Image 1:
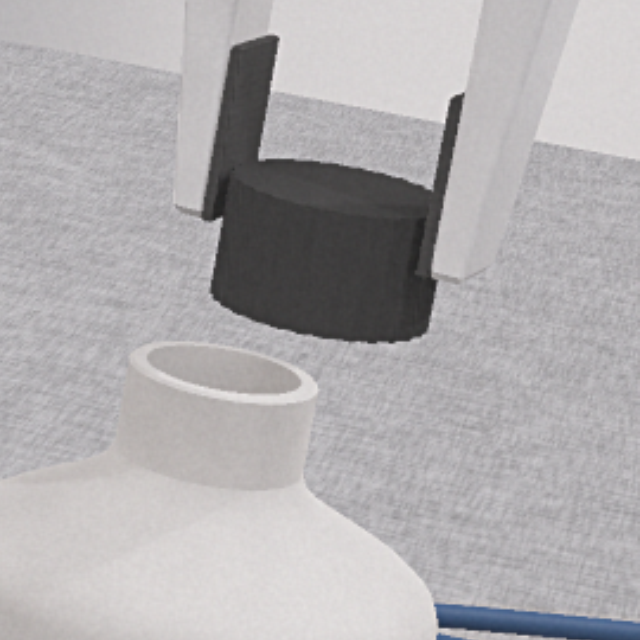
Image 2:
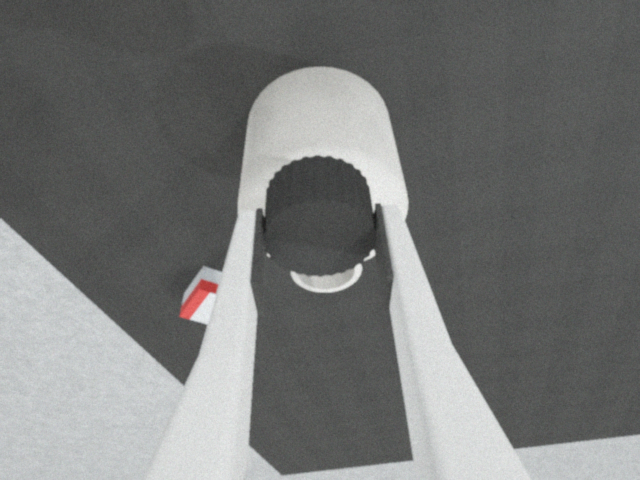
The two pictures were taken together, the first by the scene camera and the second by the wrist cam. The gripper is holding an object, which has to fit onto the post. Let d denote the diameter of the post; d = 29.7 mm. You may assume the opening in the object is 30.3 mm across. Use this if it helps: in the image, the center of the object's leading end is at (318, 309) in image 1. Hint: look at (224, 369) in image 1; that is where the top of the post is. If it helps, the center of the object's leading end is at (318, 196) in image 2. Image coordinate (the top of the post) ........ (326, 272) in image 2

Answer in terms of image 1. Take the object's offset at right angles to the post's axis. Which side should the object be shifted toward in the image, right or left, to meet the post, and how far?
Left, 13.0 mm
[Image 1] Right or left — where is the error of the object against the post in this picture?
Right
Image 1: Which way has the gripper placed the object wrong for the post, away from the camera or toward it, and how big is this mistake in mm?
Away from the camera, 42.3 mm.
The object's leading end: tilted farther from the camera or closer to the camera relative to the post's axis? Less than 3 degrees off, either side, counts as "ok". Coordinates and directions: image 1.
ok
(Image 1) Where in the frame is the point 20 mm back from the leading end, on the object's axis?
(340, 194)
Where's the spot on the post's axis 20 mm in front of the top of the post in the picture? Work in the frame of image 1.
(246, 247)
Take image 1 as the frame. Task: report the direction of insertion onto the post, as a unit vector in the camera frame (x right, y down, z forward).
[-0.12, 0.95, 0.27]
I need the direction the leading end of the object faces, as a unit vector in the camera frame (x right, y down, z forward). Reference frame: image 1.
[-0.12, 0.95, 0.27]
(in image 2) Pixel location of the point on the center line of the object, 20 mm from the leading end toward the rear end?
(319, 239)
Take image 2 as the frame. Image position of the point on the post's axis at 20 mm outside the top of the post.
(328, 312)
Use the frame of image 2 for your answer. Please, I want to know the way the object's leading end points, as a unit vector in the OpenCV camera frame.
[-0.03, -0.73, 0.68]
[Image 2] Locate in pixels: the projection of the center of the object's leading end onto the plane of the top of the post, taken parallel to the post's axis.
(317, 194)
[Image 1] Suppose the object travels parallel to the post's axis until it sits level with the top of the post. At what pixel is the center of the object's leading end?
(317, 317)
